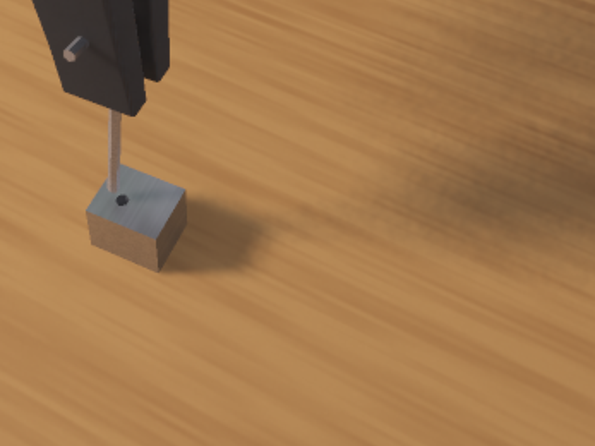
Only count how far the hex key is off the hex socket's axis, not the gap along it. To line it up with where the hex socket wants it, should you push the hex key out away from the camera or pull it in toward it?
Pull in
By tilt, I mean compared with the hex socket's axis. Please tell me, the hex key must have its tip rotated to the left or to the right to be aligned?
To the right.
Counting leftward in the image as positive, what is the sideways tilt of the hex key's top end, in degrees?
-6°
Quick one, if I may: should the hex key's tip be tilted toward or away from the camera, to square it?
Away
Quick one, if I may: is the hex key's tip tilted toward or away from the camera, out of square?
Toward
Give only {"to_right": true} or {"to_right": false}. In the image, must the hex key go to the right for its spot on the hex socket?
{"to_right": true}
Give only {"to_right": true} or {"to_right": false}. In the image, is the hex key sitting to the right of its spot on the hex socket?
{"to_right": false}
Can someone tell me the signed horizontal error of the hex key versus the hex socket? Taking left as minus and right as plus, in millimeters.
-2 mm
